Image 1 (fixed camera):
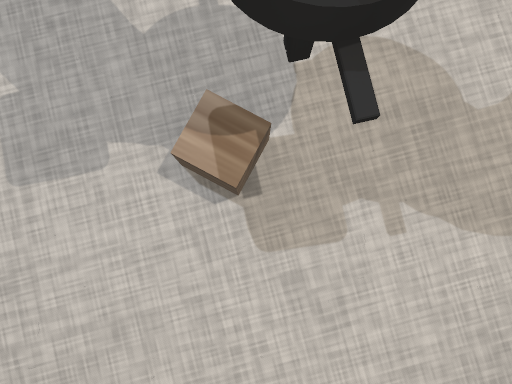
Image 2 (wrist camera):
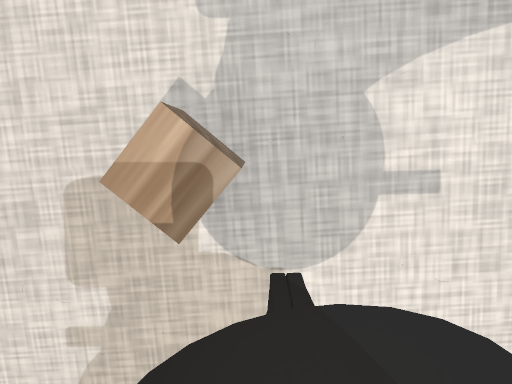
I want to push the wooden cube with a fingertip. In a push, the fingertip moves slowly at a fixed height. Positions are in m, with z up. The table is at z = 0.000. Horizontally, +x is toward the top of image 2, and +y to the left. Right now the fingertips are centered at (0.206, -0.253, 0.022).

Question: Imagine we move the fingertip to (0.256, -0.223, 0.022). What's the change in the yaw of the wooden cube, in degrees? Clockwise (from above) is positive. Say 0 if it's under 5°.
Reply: -25

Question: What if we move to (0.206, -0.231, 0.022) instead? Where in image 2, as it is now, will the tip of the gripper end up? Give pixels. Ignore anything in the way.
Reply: (232, 285)

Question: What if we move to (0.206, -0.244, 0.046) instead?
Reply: (265, 314)

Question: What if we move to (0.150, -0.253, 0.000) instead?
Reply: (281, 371)

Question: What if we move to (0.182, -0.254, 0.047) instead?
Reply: (291, 375)

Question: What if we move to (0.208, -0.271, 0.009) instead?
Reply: (322, 270)
